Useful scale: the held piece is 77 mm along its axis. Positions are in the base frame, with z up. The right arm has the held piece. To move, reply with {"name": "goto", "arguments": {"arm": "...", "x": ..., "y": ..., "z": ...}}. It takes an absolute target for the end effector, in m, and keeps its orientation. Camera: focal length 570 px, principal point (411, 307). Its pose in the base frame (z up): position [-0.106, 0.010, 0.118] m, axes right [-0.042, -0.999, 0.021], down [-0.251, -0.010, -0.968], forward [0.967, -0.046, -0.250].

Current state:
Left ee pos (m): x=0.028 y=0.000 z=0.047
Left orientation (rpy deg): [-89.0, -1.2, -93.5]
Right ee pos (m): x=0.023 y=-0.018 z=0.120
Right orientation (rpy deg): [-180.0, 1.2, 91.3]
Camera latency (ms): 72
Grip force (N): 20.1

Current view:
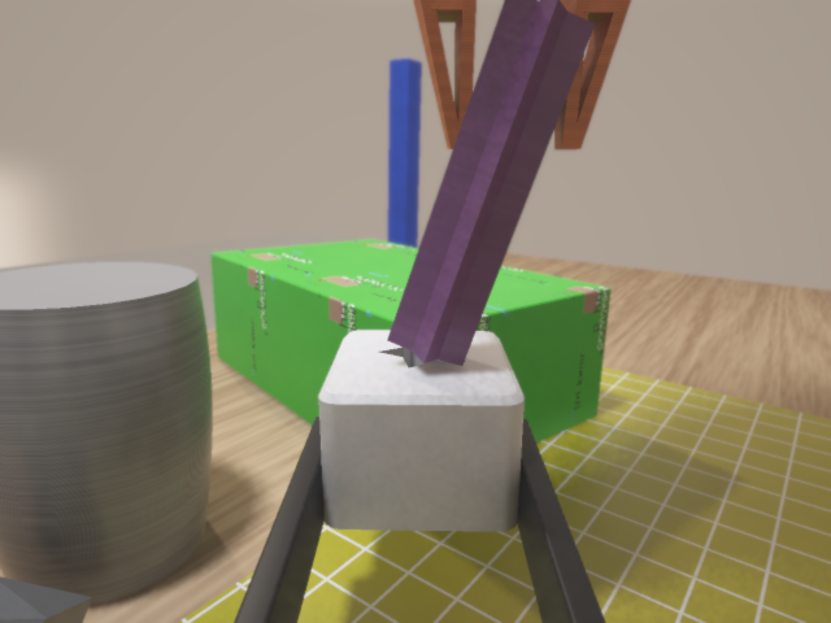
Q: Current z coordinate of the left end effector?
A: 0.047 m
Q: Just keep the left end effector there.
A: {"name": "goto", "arguments": {"arm": "left", "x": 0.028, "y": 0.000, "z": 0.047}}
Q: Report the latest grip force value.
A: 20.1 N
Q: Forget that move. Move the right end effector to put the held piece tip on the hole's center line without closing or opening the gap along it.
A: {"name": "goto", "arguments": {"arm": "right", "x": 0.030, "y": -0.018, "z": 0.120}}
